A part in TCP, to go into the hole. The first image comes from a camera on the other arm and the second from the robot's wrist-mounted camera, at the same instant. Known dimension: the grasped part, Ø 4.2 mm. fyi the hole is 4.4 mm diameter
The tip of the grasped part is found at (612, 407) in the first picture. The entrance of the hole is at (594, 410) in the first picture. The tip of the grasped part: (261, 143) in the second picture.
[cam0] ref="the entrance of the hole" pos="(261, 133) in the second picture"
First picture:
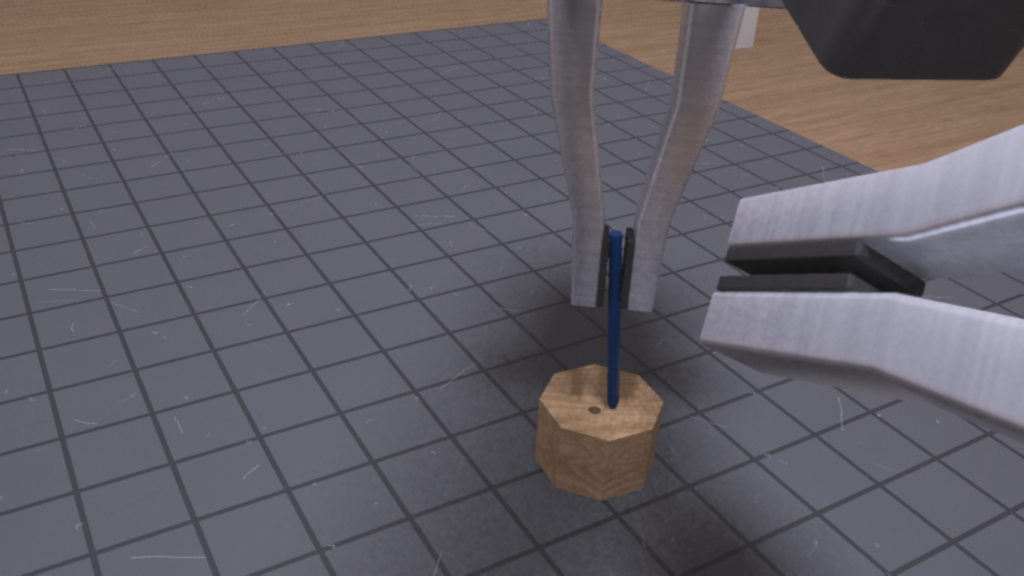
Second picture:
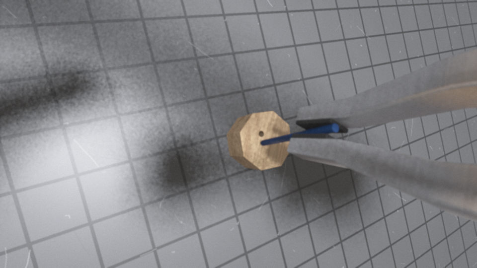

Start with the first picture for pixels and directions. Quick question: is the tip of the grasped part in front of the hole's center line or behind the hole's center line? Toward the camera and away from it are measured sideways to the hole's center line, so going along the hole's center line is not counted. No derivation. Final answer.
Behind

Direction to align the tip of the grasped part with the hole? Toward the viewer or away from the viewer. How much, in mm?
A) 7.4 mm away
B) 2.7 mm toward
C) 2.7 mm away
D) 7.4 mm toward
B

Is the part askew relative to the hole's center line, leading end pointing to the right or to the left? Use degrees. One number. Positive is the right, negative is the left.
5.2

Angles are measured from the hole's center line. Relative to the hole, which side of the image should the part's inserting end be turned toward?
Left

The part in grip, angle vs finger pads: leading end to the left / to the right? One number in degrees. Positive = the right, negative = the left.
5.2
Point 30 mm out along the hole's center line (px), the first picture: (603, 338)
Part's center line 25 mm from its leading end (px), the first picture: (613, 348)
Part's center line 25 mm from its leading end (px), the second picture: (281, 139)
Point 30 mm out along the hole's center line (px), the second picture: (285, 131)
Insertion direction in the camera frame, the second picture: [-0.39, 0.05, 0.92]
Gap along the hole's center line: 0.3 mm
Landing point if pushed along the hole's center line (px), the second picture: (261, 143)
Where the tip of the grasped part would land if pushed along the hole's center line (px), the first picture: (612, 407)

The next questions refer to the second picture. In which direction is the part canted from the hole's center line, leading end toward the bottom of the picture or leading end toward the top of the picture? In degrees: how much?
4.8° down

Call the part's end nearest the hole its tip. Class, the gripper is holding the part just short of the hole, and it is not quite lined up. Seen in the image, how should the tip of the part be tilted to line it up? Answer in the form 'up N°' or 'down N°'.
up 4.8°
